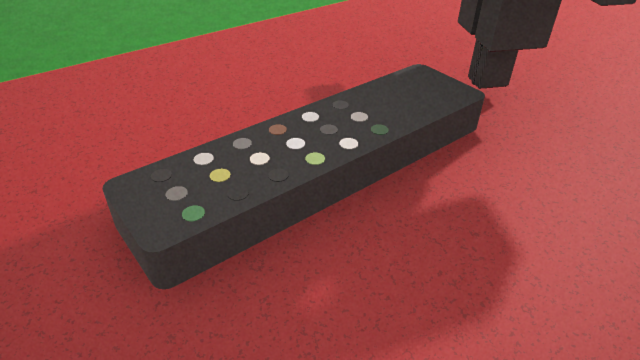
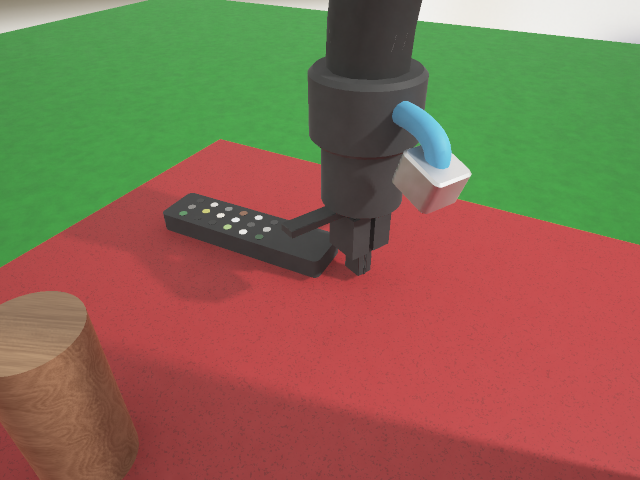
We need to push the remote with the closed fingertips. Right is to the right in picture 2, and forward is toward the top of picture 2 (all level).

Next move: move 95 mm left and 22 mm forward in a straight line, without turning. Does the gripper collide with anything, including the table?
Yes.
